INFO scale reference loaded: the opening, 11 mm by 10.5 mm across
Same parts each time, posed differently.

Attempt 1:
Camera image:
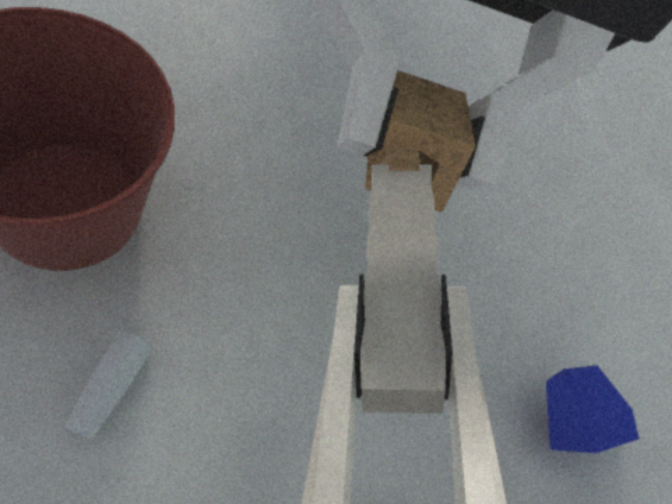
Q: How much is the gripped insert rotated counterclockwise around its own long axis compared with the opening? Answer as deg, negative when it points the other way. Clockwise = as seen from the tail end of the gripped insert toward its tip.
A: 19.9
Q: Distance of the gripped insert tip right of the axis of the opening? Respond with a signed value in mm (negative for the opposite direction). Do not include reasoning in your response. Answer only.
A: -5
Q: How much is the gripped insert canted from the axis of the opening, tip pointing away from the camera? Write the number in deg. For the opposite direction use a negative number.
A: 0.0
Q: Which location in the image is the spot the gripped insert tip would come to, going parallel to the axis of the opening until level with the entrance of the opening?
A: (401, 161)

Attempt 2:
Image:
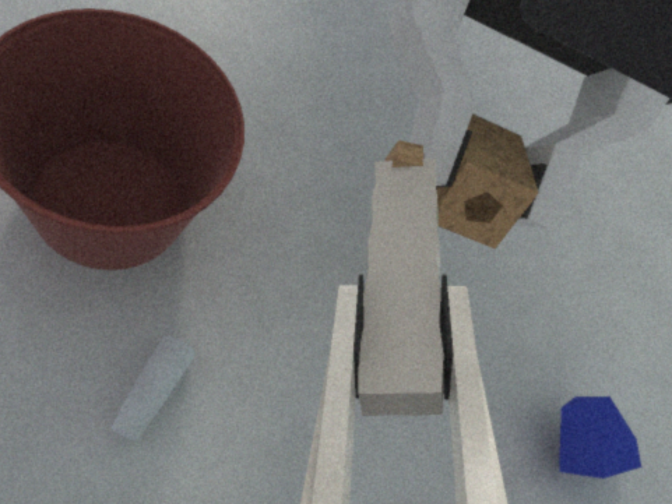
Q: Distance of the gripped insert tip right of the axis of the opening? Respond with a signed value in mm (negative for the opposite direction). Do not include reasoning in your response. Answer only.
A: -19
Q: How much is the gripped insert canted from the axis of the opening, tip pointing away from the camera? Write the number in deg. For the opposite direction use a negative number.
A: -0.9
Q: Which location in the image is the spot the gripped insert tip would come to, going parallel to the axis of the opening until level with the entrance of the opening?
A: (406, 152)

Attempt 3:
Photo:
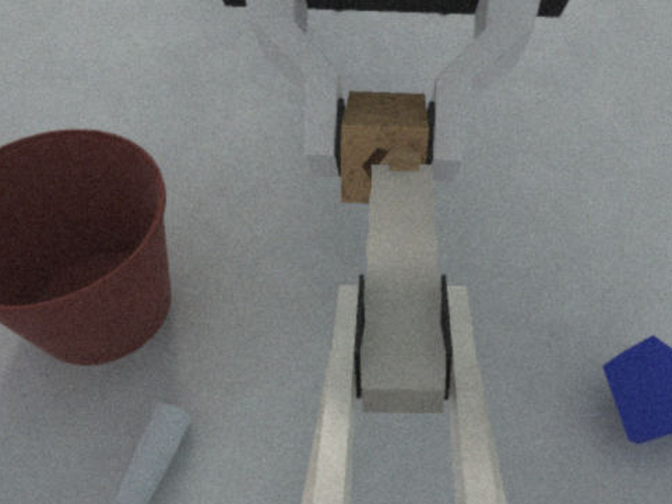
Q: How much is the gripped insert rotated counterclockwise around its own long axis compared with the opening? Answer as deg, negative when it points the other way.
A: 2.6
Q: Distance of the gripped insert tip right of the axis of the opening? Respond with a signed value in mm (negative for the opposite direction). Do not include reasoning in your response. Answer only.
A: 5
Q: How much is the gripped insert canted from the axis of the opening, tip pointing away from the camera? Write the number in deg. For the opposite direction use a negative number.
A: -9.2
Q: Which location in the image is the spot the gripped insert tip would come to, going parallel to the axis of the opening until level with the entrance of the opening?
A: (401, 159)

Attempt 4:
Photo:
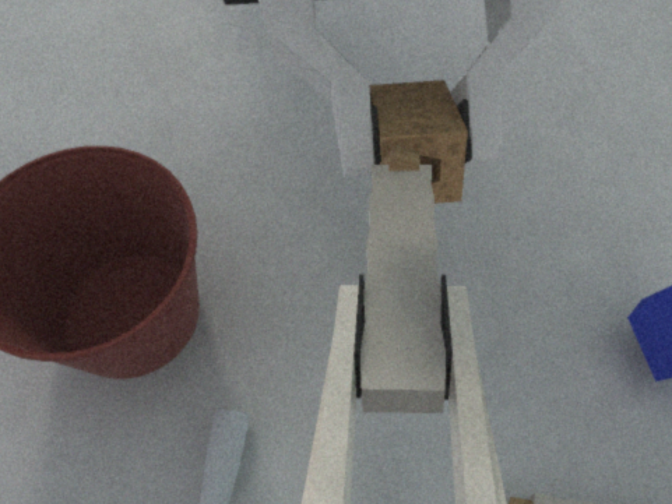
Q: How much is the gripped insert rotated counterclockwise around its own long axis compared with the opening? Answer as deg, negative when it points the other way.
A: 0.0
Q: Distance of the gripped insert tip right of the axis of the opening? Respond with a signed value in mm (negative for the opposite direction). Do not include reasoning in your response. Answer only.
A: -5
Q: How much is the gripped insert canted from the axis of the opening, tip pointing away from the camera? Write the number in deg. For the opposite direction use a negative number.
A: 2.3
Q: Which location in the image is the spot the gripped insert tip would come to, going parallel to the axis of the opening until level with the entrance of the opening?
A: (400, 158)

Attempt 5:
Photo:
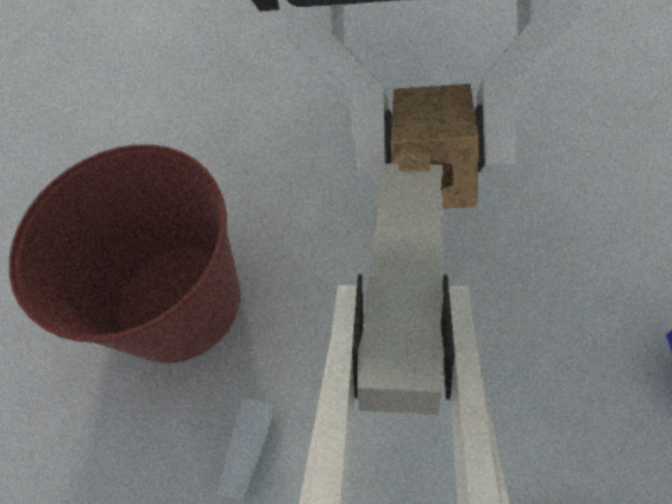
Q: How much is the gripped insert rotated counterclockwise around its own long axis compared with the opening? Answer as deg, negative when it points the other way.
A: -3.9
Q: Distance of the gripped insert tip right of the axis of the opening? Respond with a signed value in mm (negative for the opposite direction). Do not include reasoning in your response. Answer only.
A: -6
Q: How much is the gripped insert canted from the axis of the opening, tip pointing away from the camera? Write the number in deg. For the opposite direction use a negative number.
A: 0.0
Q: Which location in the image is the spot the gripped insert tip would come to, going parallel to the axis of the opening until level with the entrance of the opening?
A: (412, 158)

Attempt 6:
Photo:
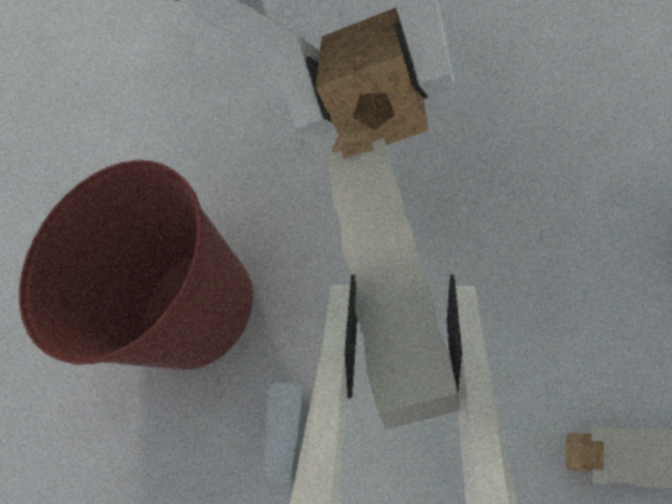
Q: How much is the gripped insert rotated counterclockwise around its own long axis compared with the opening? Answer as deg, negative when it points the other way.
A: -7.9
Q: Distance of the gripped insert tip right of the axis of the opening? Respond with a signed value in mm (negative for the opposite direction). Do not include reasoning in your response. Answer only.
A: -5
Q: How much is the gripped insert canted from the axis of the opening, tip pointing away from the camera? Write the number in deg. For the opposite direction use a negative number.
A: -6.0
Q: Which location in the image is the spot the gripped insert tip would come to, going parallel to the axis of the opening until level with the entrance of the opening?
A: (353, 128)

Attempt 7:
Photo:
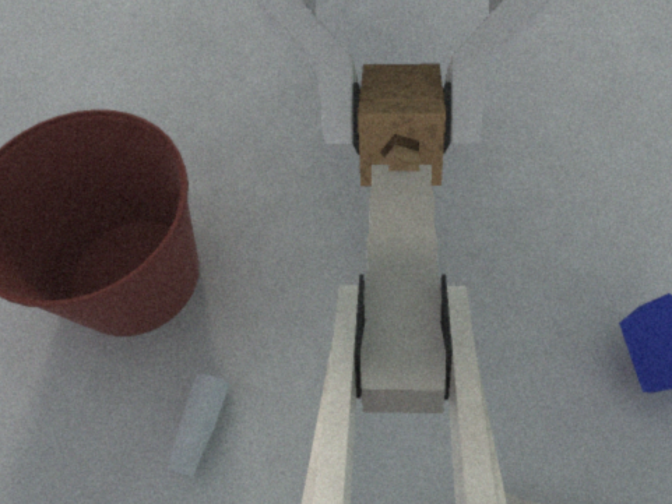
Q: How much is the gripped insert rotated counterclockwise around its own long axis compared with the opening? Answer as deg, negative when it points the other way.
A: 0.0
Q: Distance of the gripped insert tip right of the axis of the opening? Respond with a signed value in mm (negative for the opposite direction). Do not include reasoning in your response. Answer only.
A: 0
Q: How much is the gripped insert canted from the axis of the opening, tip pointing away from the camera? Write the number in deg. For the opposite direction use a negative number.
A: 0.0
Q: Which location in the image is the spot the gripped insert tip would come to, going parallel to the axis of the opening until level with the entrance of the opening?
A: (401, 152)

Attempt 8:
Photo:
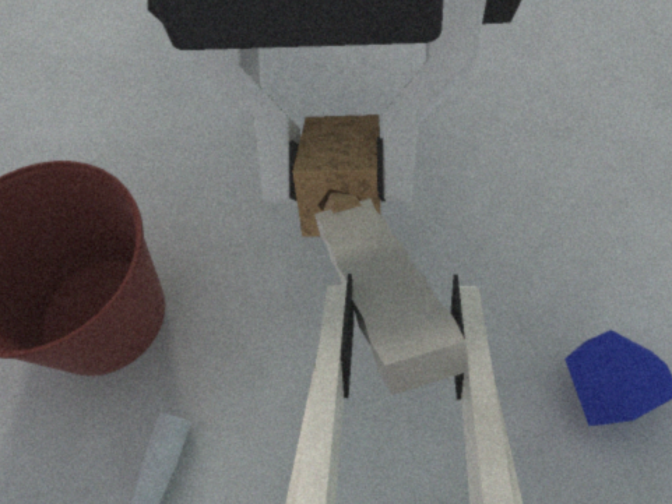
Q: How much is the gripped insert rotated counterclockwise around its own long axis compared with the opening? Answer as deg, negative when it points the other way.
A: 7.7
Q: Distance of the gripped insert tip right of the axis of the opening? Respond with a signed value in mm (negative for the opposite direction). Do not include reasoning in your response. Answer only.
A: 1
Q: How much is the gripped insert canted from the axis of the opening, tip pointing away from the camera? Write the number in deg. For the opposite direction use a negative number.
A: 16.5
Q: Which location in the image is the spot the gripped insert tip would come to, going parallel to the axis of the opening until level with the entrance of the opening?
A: (341, 200)
